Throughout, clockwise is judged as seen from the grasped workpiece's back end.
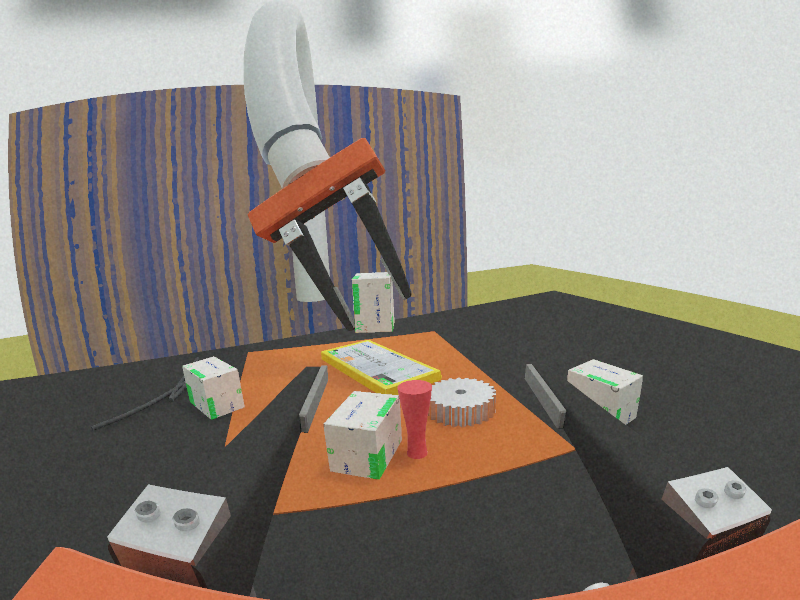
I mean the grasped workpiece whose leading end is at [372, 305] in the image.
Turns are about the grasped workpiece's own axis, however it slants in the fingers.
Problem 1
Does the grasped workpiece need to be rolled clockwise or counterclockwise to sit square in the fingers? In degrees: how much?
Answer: Clockwise, 28.4°
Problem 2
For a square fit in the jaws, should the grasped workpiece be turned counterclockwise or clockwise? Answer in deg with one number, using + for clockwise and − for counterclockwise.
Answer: 28.4
